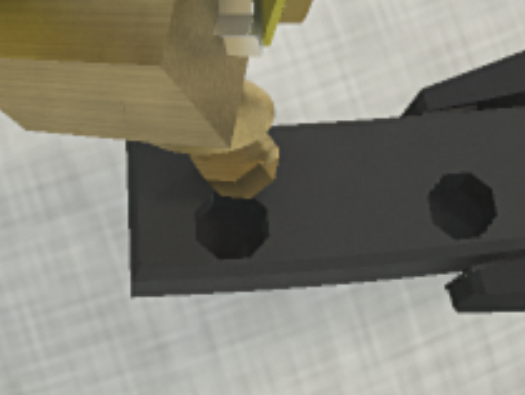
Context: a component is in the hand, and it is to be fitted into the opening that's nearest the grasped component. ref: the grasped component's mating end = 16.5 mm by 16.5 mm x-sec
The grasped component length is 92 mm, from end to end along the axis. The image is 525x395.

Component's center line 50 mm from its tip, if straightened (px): x=266, y=57
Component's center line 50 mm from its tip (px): x=166, y=74
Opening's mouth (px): x=232, y=224
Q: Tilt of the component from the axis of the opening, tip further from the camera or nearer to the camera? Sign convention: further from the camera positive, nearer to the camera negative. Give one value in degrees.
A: 7
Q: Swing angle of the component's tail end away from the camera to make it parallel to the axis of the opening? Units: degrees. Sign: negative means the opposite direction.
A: 7
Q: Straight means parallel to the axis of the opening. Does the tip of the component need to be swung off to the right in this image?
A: No.
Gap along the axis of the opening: 0.3 cm
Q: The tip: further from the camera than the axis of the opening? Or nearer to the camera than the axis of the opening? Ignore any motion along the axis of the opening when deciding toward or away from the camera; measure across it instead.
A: Further
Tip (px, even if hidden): x=244, y=164
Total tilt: 22°
